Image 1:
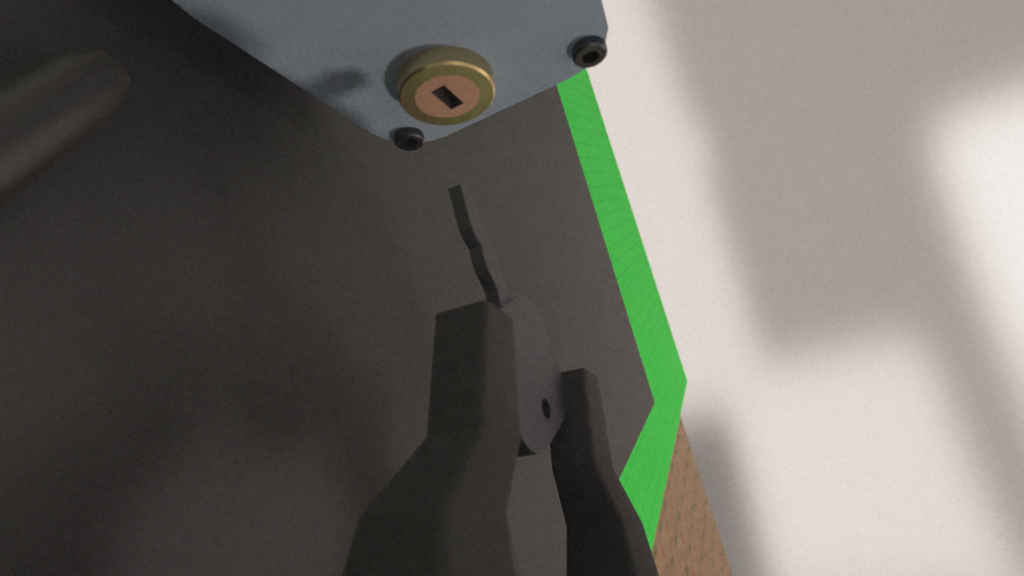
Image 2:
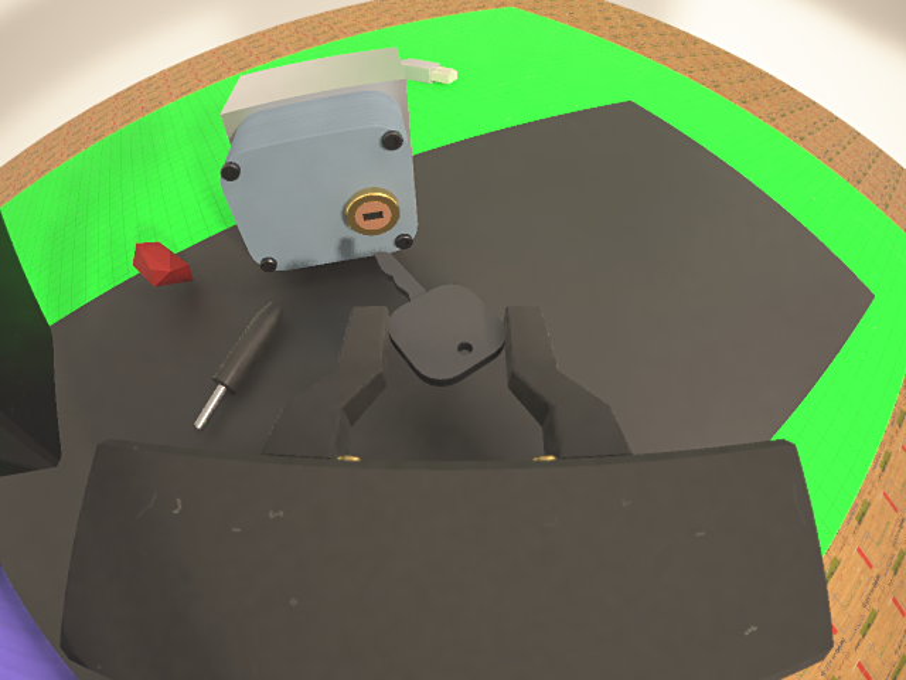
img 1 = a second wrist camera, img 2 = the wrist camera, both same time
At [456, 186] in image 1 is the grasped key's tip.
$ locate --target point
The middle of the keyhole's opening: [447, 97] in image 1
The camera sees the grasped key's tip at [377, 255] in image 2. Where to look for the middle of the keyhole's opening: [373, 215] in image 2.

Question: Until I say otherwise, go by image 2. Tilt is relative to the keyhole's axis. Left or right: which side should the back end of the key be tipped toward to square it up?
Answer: Left
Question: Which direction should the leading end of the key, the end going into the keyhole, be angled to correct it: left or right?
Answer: right
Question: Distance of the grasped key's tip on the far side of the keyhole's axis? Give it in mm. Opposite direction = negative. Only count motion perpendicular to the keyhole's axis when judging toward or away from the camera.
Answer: 0.6
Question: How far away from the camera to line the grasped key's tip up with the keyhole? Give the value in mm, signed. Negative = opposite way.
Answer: -0.6
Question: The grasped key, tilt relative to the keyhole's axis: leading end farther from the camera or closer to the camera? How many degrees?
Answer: Farther, 2 degrees
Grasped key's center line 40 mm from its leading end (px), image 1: [529, 388]
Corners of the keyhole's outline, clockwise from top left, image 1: [430, 91], [443, 84], [464, 103], [451, 109]
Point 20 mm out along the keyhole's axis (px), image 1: [459, 189]
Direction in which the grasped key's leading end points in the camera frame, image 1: [-0.34, -0.94, -0.10]
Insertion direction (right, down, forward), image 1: [-0.14, -0.94, 0.30]
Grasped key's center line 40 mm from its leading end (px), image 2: [454, 340]
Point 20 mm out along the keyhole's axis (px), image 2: [377, 256]
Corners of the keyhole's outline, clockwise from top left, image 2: [362, 213], [382, 210], [383, 217], [363, 220]
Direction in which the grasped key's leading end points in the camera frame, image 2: [-0.59, -0.66, 0.47]
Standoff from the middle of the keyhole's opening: 19.1 mm
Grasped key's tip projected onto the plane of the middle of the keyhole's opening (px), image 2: [373, 217]
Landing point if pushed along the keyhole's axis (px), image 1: [445, 98]
